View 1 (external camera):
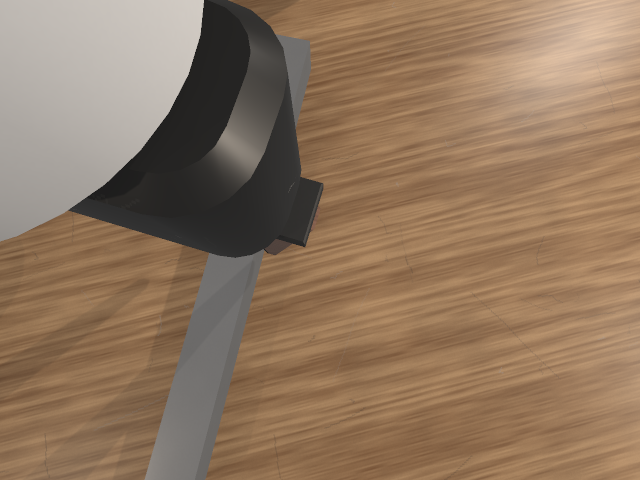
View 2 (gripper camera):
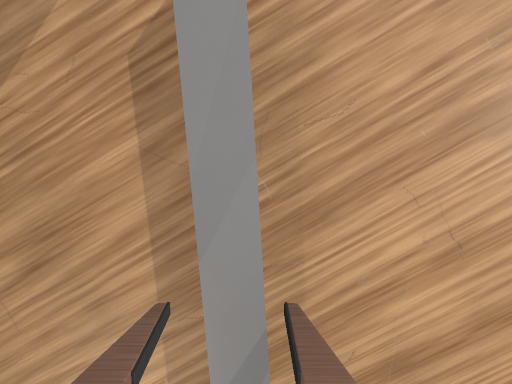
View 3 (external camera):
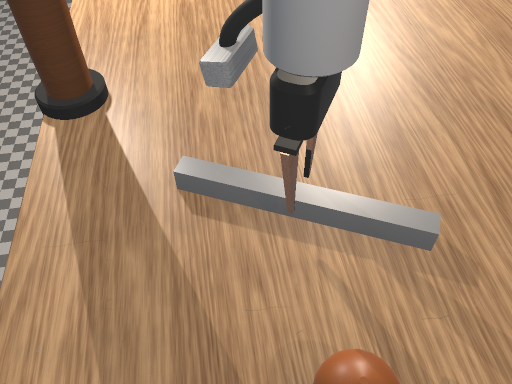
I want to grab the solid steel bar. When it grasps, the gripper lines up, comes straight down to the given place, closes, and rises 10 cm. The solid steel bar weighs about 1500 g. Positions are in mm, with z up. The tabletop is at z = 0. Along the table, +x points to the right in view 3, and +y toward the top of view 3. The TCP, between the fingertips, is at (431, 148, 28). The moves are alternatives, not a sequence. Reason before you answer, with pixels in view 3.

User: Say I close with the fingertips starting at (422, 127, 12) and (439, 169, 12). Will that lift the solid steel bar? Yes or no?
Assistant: Open fingertips: (290, 219) and (304, 187)
Their height above the table: 12 mm
Way in: clear.
The fingers overlap it by 15 mm from their tips.
Width at the pads: 24 mm
Once gripped, the pads press on it head-on.
Weight: about 1500 g
Center of mass: (299, 200), 1 mm horizontally from the middle of where it's gripped
The pads can hold that.
Answer: Yes

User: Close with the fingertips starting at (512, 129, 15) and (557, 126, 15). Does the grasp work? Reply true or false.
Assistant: Open fingertips: (381, 215) and (427, 217)
Their height above the table: 15 mm
Way in: a finger hits the solid steel bar at (383, 209).
Answer: false

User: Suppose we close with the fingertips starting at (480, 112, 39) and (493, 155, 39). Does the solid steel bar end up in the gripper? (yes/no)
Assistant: Open fingertips: (355, 215) and (362, 180)
Their height above the table: 39 mm
Way in: clear.
Between the pads: nothing. They close 11 mm short of it.
Answer: no
